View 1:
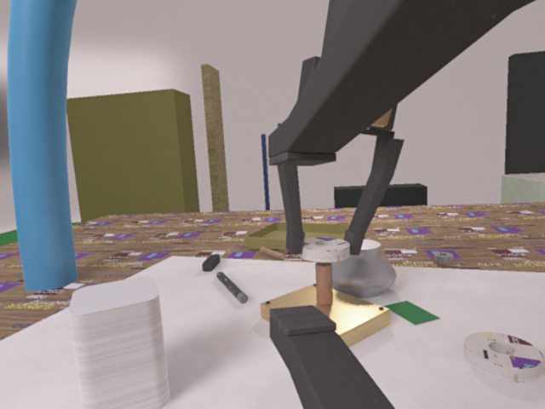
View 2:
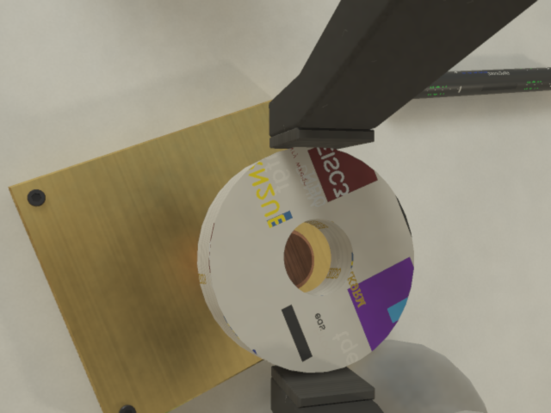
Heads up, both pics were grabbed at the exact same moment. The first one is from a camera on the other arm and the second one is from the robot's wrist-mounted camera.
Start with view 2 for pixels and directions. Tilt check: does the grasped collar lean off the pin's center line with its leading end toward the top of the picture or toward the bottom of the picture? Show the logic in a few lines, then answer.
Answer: Leading end at (299, 257)
10 mm back along its center line: (318, 257)
If it were straight, that would be at (318, 255)
The difference has a component of 2.0 px toward the bottom of the picture
At about 4.7 px/mm, that's 2.0 / 4.7 = 0.4 mm
Its rear end leans asin(0.4 / 10) = 2° that way, so its leading end points toward the top of the picture
So: Up
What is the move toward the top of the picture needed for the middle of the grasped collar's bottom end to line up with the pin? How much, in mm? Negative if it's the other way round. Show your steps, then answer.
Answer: Leading end at (299, 257), pin at (288, 259)
Gap along the axis ≈ 8.1 mm
Pushed straight on, it lands at (285, 258)
Its miss has a component of 1.0 px toward the top of the picture
Scale that way ≈ 4.12 px/mm
Offset = 1.0 / 4.12 = 0.2 mm
So: -0.2
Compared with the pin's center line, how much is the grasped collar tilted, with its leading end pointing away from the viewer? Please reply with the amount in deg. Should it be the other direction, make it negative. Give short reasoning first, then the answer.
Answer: Leading end at (299, 257)
10 mm back along its center line: (318, 257)
If it were straight, that would be at (318, 255)
The difference has a component of 1.0 px toward the viewer
At about 4.18 px/mm, that's 1.0 / 4.18 = 0.2 mm
Its rear end leans asin(0.2 / 10) = 1° that way, so its leading end points away from the viewer
So: 1
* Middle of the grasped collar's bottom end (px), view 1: (323, 254)
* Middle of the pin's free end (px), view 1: (323, 262)
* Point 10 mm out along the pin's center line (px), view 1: (322, 252)
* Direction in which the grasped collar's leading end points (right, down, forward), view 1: [0.01, 0.99, 0.15]
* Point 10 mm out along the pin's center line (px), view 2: (305, 257)
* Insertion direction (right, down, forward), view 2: [-0.38, 0.13, 0.91]
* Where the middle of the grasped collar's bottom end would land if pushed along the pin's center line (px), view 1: (323, 263)
